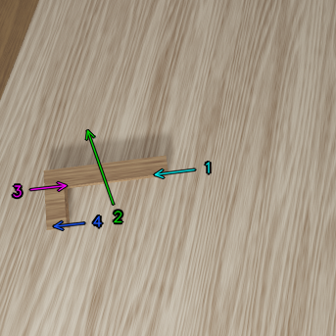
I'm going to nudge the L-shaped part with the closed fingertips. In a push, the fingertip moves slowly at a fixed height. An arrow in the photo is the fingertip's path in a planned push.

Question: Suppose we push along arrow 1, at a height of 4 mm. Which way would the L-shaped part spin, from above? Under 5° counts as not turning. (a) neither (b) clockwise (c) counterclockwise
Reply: a
